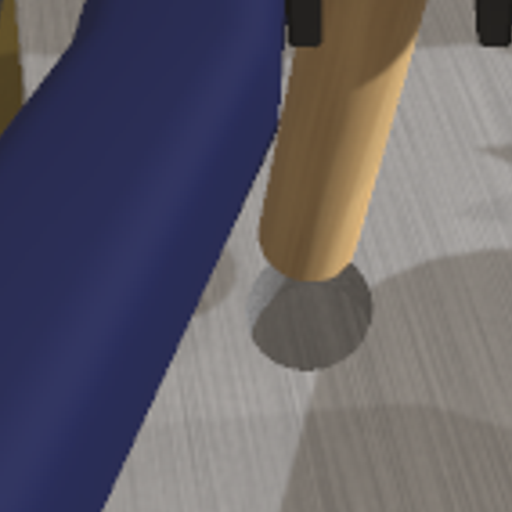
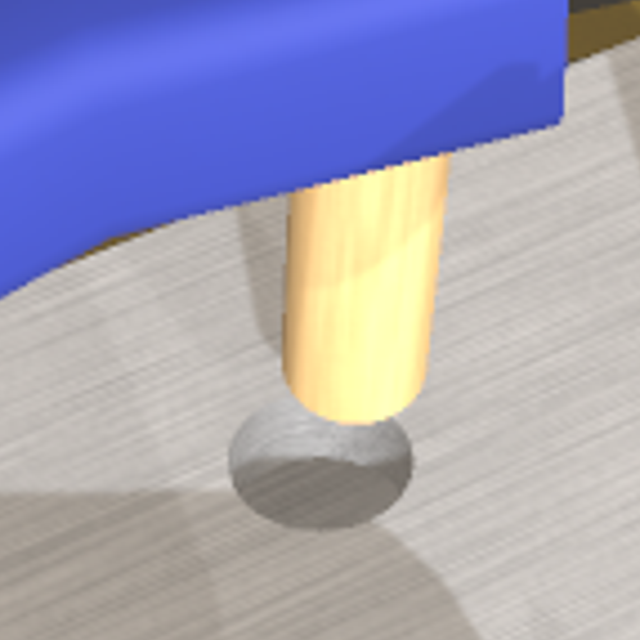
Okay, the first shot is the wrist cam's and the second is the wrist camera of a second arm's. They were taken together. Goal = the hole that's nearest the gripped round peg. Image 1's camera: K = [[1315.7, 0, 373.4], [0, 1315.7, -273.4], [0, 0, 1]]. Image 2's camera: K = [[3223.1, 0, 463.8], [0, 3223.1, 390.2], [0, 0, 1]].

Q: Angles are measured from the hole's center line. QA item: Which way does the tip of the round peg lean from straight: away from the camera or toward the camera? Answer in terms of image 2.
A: The tip leans 9° away from the camera.
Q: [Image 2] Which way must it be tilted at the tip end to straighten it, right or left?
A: right
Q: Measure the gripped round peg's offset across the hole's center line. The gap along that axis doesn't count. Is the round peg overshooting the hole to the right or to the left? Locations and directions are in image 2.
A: right
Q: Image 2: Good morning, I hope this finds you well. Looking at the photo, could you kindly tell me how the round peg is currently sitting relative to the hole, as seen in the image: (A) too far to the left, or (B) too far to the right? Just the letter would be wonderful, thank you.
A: B
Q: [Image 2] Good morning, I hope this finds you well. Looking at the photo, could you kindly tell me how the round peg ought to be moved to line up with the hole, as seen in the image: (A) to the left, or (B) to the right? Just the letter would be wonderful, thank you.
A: A
